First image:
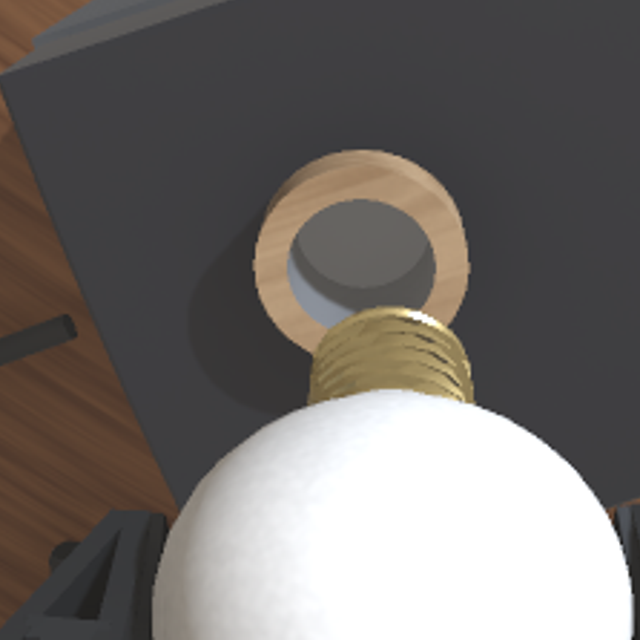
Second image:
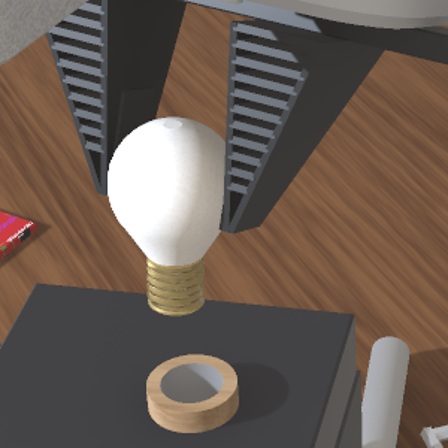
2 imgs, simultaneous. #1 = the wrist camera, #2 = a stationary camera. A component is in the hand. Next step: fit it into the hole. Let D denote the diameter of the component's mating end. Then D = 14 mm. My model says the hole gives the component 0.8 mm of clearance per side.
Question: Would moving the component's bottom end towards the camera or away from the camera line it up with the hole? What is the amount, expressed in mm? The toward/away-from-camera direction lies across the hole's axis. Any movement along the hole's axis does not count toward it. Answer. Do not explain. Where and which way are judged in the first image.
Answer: Towards, 1 mm
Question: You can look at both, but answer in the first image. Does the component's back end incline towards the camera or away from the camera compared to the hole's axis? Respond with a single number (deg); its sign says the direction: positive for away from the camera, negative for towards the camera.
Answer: 6
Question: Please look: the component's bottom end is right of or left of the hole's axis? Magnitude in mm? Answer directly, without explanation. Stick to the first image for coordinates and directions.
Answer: Right, 3 mm
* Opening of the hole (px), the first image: x=361, y=269
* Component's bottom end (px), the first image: x=390, y=371
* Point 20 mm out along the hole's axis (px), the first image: x=358, y=348
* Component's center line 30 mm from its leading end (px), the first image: x=392, y=600
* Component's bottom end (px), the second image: x=176, y=301
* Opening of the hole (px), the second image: x=191, y=382
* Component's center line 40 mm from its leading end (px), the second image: x=173, y=152
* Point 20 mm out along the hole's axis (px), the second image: x=185, y=317
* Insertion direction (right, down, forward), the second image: [0.04, 0.81, 0.58]
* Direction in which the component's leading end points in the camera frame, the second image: [-0.01, 0.86, 0.51]
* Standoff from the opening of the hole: 23 mm
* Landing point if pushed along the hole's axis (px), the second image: x=183, y=378
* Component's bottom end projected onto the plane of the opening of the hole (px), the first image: x=388, y=274
